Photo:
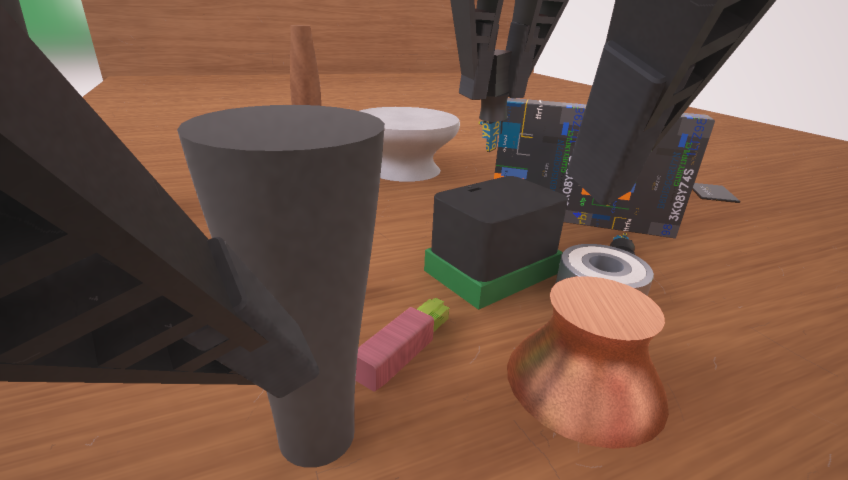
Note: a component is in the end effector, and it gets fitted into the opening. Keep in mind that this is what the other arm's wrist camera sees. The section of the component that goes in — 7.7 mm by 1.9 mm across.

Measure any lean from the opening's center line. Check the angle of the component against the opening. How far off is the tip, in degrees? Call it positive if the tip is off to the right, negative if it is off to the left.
+3°

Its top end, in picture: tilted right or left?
left

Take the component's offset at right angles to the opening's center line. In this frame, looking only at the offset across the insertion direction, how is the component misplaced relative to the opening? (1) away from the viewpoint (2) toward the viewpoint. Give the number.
1

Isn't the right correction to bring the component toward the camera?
Yes

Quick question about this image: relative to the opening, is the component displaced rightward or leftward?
It's displaced rightward.

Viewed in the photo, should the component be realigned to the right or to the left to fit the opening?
Left

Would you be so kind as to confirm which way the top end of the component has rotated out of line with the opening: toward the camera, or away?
Toward
